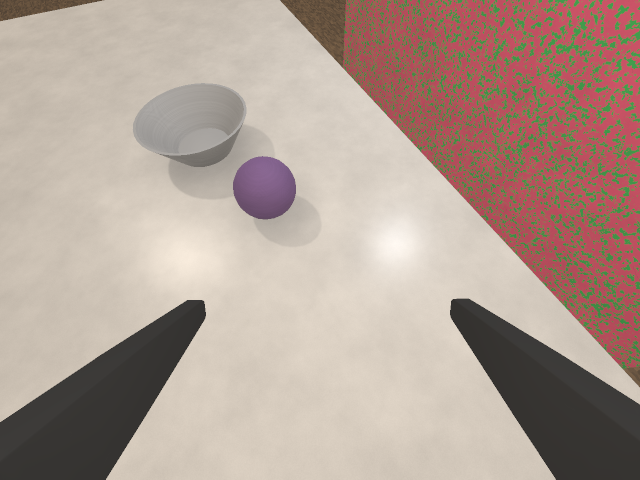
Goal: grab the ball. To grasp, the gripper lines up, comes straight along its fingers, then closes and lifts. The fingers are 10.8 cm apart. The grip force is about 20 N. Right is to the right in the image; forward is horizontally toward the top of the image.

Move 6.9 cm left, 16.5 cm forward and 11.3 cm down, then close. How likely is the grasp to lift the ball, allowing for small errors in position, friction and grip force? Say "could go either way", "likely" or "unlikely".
could go either way

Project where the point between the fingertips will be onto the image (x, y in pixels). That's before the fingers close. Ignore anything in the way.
(261, 189)

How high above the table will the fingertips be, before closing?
4.8 cm

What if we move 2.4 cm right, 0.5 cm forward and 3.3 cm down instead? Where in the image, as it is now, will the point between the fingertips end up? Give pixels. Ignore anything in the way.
(369, 316)

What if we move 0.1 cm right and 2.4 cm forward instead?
(327, 258)

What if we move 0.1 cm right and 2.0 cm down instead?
(329, 319)

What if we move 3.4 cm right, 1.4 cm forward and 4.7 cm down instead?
(382, 308)
